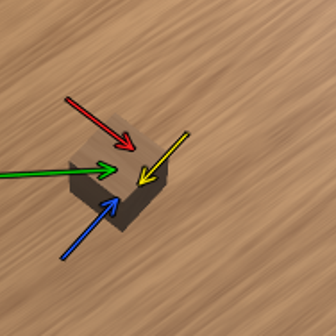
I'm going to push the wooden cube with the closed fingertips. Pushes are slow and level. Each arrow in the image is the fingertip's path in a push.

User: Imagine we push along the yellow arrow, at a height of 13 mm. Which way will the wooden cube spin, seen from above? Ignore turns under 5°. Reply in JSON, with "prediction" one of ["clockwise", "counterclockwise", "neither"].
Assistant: {"prediction": "clockwise"}
